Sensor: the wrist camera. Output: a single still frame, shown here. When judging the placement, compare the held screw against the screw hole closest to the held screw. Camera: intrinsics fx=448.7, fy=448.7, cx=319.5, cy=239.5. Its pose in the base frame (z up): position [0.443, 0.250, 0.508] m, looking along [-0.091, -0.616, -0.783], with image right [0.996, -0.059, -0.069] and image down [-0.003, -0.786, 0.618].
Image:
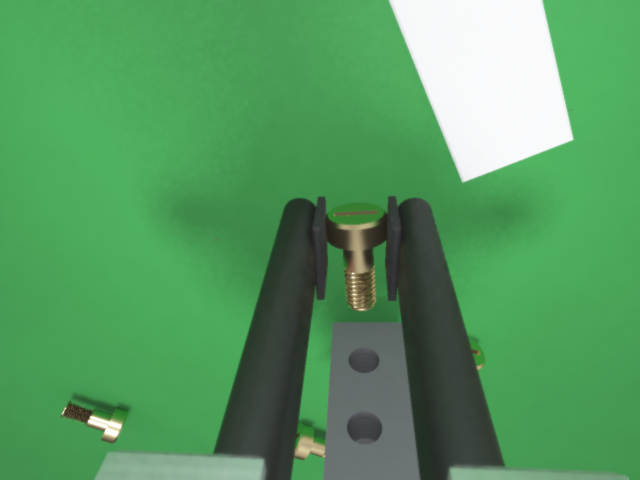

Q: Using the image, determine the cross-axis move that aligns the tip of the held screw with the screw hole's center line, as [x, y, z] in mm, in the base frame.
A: [0.4, 0.0, 1.3]
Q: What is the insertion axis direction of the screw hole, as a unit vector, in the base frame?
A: [0.02, -1.00, 0.00]
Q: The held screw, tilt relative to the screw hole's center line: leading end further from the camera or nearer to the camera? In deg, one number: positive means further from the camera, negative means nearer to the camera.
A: -11.2
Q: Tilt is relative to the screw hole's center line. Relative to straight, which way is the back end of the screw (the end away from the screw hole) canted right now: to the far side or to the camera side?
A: Far side
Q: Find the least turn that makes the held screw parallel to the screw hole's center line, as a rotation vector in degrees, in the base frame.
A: [11, 0, -2]
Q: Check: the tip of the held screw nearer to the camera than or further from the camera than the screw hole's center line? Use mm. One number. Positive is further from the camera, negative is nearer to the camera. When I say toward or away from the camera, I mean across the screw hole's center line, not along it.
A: 1.3
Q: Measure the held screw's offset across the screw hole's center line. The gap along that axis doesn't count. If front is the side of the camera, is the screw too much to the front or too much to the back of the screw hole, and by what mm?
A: Too much to the back, 1.3 mm.
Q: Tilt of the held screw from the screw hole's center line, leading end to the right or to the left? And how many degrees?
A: 1.6° right
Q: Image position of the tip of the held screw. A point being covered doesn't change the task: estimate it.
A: [361, 303]
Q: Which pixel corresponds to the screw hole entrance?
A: [363, 359]
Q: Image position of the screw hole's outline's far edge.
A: [363, 347]
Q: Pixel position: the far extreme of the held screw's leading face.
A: [361, 294]
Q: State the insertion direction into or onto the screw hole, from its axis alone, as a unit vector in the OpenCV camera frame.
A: [0.07, 0.79, 0.61]
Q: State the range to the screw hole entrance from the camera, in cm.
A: 13.8 cm
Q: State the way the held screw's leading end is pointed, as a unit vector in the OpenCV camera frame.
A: [0.09, 0.89, 0.45]
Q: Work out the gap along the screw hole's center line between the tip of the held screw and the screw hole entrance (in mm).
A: 22.8
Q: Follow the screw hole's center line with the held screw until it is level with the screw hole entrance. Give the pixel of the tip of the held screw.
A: [362, 356]
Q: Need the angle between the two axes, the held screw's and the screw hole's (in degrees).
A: 11.3
